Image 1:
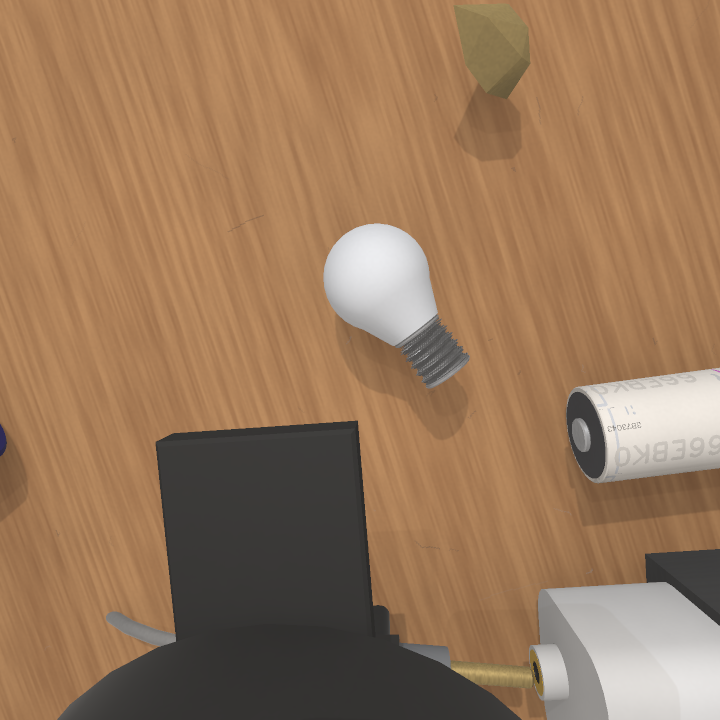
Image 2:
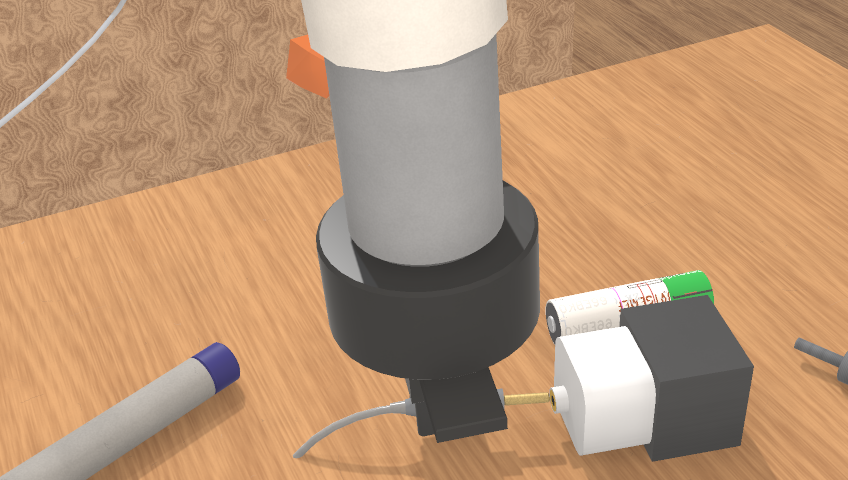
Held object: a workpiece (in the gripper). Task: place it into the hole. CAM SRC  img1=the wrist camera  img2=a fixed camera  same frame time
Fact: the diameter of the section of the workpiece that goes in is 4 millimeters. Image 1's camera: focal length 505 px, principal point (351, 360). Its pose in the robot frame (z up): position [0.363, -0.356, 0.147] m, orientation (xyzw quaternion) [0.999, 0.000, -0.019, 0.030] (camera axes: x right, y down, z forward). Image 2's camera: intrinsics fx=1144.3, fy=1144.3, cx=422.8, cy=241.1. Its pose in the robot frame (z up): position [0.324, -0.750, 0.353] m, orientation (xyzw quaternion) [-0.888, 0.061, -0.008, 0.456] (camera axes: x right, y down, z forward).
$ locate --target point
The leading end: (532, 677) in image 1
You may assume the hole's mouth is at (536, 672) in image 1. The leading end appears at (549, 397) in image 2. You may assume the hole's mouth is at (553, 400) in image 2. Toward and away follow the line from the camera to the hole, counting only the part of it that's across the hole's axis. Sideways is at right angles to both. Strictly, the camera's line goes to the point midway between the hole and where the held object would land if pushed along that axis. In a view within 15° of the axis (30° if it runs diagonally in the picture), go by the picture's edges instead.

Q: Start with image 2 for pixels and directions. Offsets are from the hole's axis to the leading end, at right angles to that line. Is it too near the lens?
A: Yes
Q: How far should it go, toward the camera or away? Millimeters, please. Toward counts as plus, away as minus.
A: -1.2 mm
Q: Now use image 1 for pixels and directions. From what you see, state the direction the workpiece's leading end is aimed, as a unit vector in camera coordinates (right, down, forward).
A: [1.00, 0.06, -0.03]
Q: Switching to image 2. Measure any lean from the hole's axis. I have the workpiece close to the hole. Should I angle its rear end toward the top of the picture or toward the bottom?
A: Bottom
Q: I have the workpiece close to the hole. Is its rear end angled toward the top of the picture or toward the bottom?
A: Top
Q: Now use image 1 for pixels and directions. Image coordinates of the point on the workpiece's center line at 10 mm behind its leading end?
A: (484, 673)
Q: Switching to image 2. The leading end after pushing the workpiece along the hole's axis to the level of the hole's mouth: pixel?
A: (553, 396)
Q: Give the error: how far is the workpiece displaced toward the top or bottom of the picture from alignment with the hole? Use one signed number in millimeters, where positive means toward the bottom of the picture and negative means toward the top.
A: -1.5 mm
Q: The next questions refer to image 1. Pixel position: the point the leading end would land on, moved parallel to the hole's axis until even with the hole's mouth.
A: (539, 677)
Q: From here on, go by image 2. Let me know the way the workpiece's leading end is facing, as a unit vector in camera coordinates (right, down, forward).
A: [1.00, -0.07, 0.02]
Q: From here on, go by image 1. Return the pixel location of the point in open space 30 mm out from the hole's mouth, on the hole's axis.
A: (397, 679)
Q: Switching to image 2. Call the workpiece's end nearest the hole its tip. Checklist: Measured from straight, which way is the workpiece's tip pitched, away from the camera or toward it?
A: The tip is pitched 6° toward the camera.
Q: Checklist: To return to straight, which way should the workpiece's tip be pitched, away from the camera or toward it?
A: The tip should be pitched 6° away from the camera.
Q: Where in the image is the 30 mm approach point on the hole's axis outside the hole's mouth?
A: (478, 413)
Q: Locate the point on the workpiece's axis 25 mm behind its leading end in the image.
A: (485, 401)
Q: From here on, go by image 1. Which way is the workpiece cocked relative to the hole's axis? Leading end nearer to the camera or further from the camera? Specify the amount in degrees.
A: 5° further
